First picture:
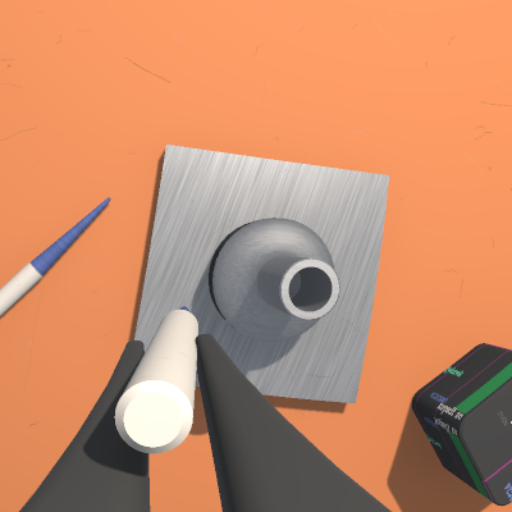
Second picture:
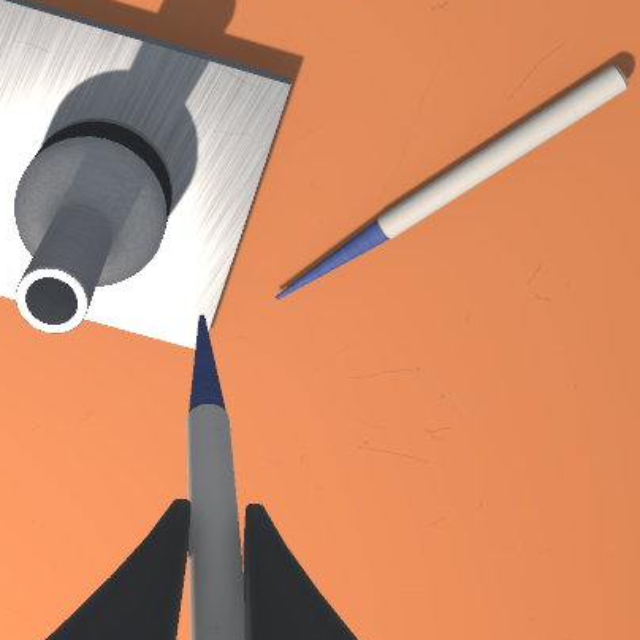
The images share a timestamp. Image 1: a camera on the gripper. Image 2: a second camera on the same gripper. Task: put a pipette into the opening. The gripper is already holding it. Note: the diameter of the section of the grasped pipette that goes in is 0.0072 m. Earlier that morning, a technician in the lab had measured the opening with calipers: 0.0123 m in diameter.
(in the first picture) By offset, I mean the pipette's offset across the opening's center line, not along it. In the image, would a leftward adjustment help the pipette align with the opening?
No
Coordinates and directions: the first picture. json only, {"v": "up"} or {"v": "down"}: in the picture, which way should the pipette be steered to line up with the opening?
{"v": "up"}
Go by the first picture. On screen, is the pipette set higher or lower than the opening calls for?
lower
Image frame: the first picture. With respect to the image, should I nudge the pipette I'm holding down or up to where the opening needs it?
up
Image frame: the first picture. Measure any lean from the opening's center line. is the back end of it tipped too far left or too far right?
left
